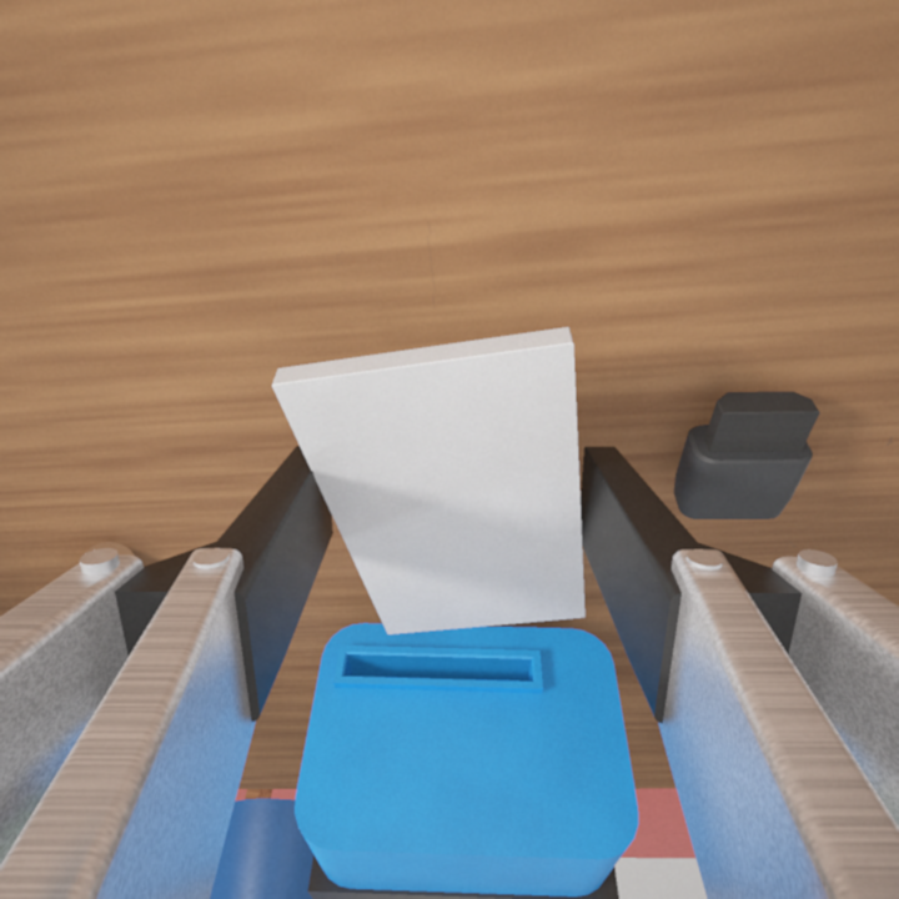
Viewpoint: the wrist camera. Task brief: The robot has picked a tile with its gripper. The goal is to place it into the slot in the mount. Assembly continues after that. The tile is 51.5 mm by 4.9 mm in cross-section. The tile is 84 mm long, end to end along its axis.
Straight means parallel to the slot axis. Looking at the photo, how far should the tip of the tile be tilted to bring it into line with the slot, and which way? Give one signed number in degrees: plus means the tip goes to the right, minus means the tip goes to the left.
-10°
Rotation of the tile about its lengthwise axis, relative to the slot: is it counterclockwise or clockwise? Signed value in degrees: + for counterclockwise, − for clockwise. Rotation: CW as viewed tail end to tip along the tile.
1
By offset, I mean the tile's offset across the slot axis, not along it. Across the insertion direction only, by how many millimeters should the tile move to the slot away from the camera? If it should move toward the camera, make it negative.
-3.2 mm
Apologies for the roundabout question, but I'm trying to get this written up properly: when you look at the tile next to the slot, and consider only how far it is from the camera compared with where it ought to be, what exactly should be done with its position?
Move it closer to the camera
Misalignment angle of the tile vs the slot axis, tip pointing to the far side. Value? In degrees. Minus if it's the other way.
0
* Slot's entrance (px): (438, 666)
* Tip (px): (484, 618)
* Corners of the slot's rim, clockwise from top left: (347, 653), (531, 658), (533, 679), (343, 674)
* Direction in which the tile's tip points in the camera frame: [0.17, 0.71, 0.68]
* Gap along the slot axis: 21.1 mm
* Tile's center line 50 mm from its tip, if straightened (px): (493, 489)
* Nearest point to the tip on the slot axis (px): (437, 627)
